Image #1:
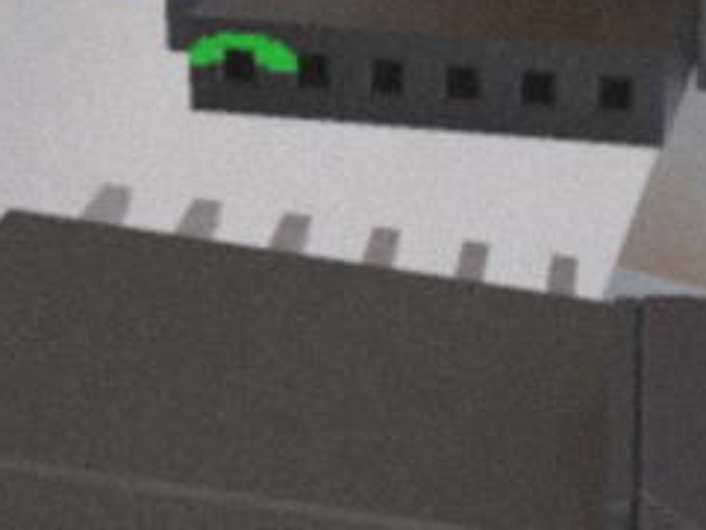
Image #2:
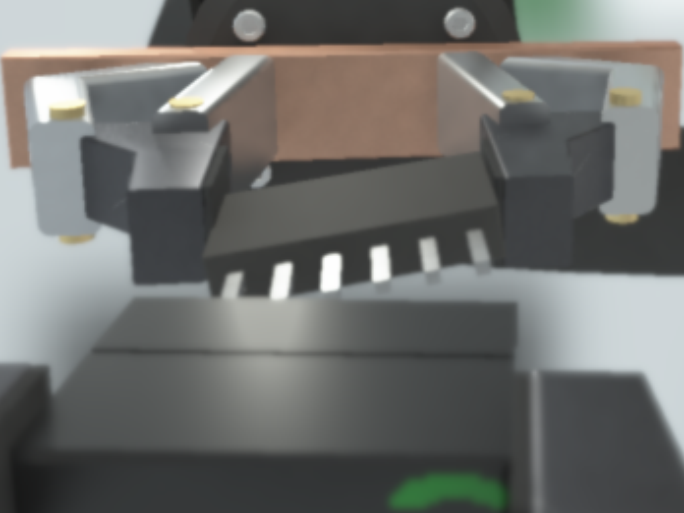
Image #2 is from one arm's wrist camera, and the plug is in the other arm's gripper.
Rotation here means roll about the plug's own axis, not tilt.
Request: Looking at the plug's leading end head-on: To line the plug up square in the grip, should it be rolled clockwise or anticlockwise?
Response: Clockwise
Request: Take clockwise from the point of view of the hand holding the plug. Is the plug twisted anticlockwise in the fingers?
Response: No
